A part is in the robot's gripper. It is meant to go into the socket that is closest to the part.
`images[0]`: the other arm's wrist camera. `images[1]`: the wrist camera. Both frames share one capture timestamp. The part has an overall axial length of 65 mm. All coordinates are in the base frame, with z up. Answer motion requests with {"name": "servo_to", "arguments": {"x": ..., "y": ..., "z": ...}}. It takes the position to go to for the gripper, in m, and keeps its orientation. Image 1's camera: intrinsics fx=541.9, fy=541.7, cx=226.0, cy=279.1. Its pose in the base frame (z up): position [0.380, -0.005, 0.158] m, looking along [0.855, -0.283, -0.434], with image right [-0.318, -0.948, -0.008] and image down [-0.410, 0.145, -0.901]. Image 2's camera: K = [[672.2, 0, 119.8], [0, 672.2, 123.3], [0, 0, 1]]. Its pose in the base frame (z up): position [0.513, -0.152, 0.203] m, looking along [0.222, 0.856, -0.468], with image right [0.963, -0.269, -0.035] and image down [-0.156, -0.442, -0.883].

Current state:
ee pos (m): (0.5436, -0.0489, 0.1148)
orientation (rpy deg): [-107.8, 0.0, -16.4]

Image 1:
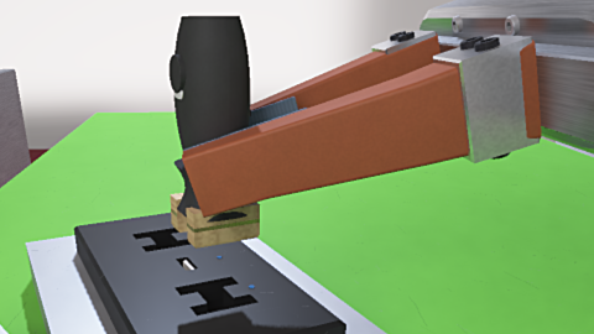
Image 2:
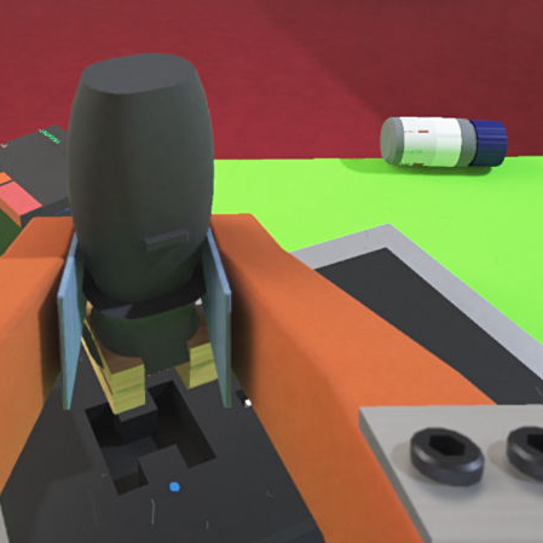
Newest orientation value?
[-107.8, 0.0, -16.4]
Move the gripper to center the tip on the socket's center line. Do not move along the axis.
{"name": "servo_to", "arguments": {"x": 0.5437, "y": -0.0489, "z": 0.1148}}
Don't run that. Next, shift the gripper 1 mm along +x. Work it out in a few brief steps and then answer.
Now at (0.5436, -0.0489, 0.1148)
Move by (0.0010, 0.0000, 0.0000)
x: 0.5436 + 0.0010 = 0.5446
y: -0.0489 + 0.0000 = -0.0489
z: 0.1148 + 0.0000 = 0.1148
Answer: {"name": "servo_to", "arguments": {"x": 0.5446, "y": -0.0489, "z": 0.1148}}
